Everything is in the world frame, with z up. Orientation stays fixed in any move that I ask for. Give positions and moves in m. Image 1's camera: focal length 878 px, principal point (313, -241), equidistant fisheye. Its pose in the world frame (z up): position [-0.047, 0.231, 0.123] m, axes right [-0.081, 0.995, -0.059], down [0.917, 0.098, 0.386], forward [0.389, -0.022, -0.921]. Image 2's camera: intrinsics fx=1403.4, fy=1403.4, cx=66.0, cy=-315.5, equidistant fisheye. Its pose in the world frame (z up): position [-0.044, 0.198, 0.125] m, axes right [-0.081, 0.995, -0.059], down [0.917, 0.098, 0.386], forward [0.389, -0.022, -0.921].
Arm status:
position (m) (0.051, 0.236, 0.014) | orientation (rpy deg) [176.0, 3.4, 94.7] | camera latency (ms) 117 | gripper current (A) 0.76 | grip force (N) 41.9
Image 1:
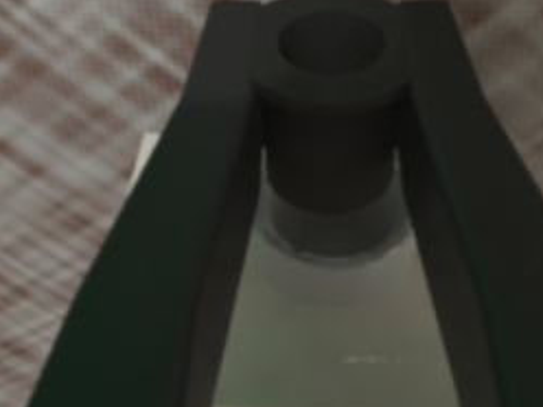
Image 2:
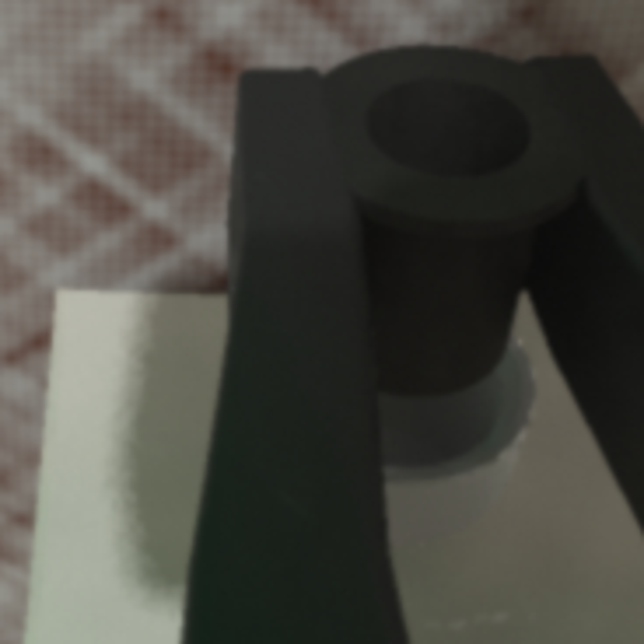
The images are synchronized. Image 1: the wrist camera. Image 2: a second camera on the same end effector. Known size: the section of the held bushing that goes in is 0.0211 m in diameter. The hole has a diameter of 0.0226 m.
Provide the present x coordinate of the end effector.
0.051 m
